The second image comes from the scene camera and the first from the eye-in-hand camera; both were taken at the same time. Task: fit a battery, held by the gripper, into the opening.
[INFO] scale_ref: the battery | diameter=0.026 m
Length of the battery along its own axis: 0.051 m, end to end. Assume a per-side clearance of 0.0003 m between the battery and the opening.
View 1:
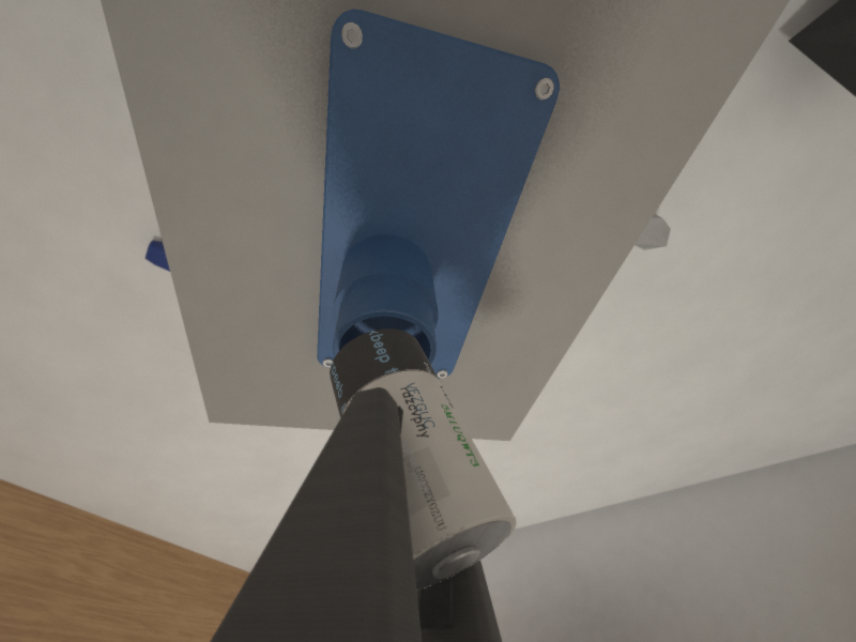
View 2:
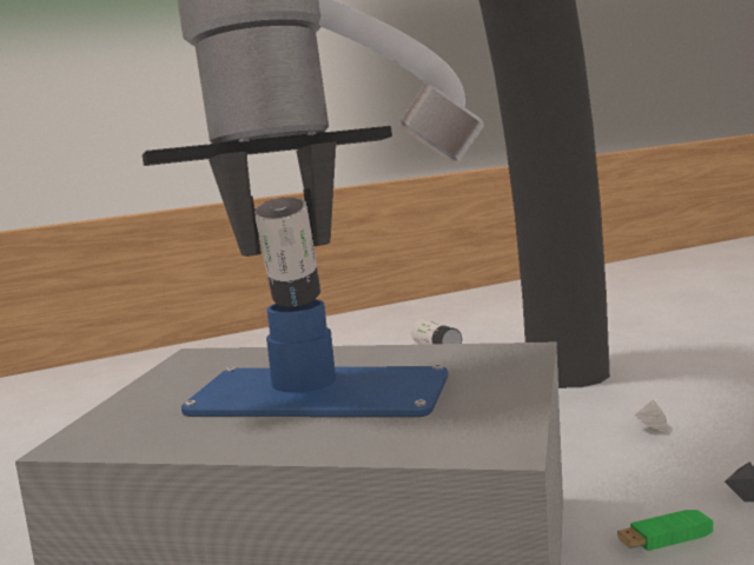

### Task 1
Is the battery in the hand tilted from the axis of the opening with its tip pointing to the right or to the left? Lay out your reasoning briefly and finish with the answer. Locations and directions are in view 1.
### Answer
Tip at (377, 364)
50 mm back along its center line: (454, 558)
If it were straight, that would be at (366, 579)
The difference has a component of 88.6 px to the right
At about 5.75 px/mm, that's 88.6 / 5.75 = 15.4 mm
Its tail end leans asin(15.4 / 50) = 18° that way, so its tip points to the left
So: Left

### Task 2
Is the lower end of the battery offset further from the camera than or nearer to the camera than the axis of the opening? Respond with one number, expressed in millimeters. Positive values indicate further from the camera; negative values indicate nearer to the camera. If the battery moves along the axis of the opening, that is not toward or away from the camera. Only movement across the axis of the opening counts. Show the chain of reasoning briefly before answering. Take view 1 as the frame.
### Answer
View 1: tip at (377, 364), opening at (385, 352)
View 2: tip at (296, 293), opening at (295, 305)
Let g be the gap along the axis, d the offset away from view 1's camera, and s the offset to the right in view 1
s ≈ -2.2 mm
In view 1 it looks 3.5 mm out along the axis: 0.69 g + 0.72 d + 0.01 s = 3.5
In view 2 it looks 1.1 mm across the axis (right is positive): -0.97 d - 0.23 s = 1.1
Solving: g = 5.7 mm, d = -0.6 mm
So: -0.6

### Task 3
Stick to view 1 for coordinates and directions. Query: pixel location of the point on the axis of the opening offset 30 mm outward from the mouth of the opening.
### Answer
(382, 444)

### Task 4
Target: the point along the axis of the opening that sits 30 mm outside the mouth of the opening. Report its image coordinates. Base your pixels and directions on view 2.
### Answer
(289, 249)

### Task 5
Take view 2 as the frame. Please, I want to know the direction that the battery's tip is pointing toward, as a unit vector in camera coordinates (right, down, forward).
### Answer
[0.12, 0.86, 0.50]

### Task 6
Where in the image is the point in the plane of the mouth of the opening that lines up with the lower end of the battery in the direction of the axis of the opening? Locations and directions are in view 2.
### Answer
(297, 304)

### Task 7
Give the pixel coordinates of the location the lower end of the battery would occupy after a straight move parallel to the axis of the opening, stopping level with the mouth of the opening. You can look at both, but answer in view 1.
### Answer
(377, 350)
